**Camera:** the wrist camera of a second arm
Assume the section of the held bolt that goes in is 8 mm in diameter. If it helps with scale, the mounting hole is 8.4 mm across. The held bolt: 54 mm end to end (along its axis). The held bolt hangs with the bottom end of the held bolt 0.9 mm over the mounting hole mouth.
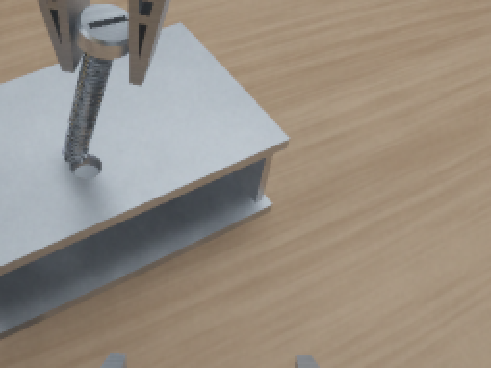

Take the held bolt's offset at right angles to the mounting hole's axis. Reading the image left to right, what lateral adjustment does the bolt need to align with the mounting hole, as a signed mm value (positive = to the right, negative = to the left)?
+3 mm
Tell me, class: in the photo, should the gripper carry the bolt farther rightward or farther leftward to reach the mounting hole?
It should carry it farther rightward.
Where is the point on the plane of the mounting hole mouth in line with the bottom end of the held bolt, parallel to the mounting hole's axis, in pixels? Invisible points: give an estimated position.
(74, 156)
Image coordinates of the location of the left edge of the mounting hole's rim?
(72, 167)
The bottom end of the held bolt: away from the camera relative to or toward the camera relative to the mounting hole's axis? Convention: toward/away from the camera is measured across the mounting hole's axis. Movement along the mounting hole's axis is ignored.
away
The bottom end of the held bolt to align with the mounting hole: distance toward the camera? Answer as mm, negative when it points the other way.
4
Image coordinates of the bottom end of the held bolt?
(74, 154)
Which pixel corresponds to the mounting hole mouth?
(86, 166)
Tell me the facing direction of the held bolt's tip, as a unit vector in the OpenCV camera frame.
[-0.30, 0.58, 0.76]
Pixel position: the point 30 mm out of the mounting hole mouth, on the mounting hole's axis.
(81, 92)
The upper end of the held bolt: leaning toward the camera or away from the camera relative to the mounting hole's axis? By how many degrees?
toward, 5°
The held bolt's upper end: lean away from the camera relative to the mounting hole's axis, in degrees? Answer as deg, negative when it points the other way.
-5
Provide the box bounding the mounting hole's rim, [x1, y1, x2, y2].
[72, 155, 100, 177]
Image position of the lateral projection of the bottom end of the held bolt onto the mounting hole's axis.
(86, 164)
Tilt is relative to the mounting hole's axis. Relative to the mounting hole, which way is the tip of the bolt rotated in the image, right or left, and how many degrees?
Left, 11 degrees
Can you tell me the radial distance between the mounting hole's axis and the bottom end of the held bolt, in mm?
5 mm
